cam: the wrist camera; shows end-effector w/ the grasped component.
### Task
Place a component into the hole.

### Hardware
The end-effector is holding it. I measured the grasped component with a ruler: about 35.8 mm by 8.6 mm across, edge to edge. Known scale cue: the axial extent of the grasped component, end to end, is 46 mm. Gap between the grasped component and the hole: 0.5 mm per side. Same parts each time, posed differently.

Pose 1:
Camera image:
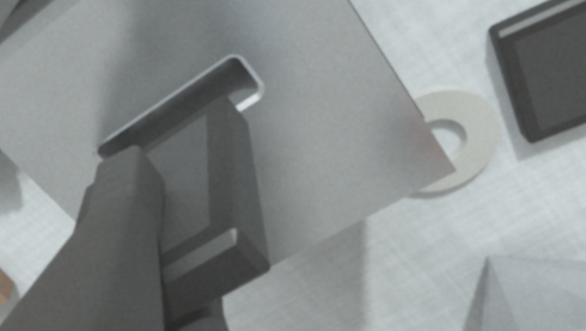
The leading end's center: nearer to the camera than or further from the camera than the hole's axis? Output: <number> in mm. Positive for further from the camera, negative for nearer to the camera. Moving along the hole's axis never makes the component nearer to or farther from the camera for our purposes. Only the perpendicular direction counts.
3
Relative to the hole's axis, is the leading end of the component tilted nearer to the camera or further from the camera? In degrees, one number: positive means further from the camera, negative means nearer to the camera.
3
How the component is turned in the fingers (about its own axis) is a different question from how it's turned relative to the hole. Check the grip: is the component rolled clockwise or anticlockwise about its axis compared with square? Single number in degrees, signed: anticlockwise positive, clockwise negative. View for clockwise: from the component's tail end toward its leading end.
7
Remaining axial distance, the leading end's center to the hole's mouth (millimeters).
8 mm

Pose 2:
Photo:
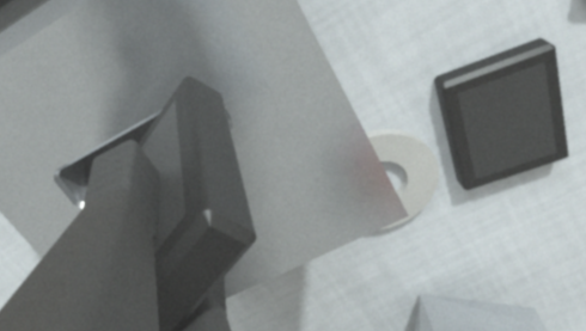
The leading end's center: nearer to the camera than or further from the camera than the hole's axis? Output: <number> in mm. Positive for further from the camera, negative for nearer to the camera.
-1
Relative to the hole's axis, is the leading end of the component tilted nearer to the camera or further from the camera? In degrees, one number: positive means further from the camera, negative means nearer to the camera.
0
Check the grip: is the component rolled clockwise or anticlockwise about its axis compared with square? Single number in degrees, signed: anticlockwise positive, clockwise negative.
26
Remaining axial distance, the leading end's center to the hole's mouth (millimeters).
3 mm

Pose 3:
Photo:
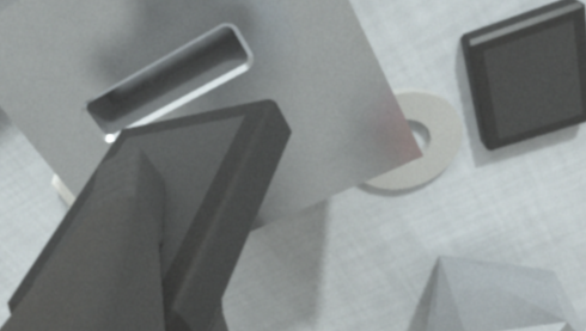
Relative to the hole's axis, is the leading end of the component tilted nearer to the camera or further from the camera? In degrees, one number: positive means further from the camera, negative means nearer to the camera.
-15
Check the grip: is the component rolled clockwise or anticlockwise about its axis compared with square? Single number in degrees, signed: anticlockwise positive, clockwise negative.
-3
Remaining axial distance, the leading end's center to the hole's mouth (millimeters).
18 mm

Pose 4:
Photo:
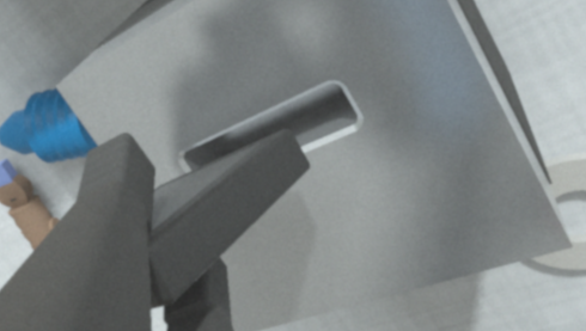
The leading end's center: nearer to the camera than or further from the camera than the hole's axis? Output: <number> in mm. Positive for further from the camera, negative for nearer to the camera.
5
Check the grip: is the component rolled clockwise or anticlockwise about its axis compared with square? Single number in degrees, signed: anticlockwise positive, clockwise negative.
12
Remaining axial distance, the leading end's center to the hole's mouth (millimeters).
9 mm

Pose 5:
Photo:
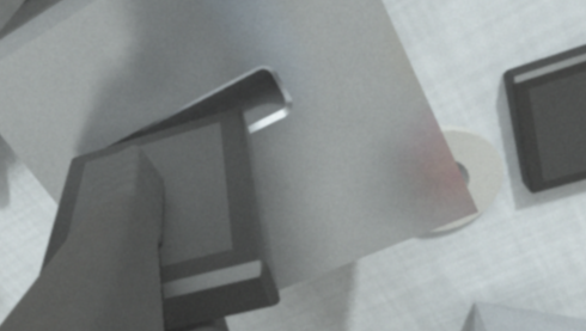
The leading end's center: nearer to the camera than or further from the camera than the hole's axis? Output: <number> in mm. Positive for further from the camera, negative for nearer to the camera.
4
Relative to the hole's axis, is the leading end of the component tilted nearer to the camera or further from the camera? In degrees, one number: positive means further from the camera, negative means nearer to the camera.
-2
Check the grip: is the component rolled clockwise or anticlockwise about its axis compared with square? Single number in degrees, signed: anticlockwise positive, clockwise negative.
-12
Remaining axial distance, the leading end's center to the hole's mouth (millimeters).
1 mm

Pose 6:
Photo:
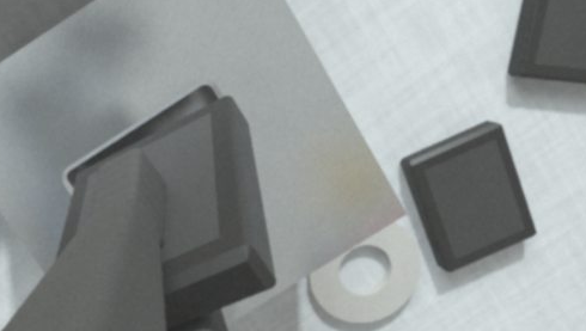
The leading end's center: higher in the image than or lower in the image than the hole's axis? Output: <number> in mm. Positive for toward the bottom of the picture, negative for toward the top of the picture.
-1
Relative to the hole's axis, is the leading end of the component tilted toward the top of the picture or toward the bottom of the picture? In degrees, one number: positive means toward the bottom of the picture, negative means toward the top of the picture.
-21
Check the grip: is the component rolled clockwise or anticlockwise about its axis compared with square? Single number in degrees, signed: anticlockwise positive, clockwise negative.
0
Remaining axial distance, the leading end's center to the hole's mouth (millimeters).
Can't tell exactly when looking along the axis: probably 0 to 14 mm. A side view would help.

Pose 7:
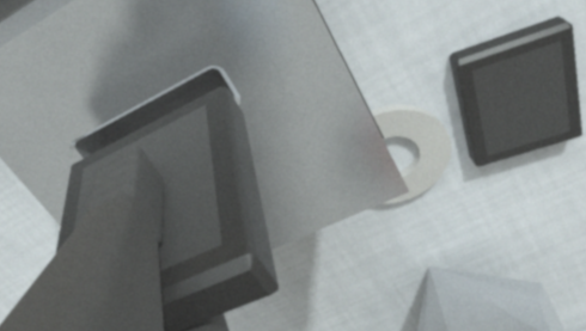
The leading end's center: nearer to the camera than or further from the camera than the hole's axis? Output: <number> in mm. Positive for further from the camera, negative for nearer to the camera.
-4
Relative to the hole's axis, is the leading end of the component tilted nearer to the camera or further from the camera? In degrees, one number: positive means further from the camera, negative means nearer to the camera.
-3
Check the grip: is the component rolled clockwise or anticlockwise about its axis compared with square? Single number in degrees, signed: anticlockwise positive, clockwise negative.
0
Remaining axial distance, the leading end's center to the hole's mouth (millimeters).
12 mm

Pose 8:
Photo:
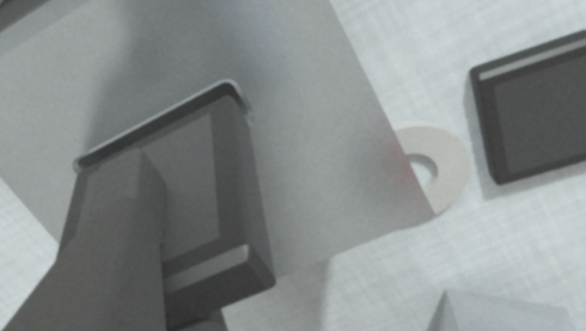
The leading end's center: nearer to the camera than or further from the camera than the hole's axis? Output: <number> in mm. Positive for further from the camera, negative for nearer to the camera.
0
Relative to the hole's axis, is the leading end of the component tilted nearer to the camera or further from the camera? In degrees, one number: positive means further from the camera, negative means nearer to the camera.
0
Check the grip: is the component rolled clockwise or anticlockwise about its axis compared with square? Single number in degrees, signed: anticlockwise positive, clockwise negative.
0
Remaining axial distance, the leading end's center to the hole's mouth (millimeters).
2 mm
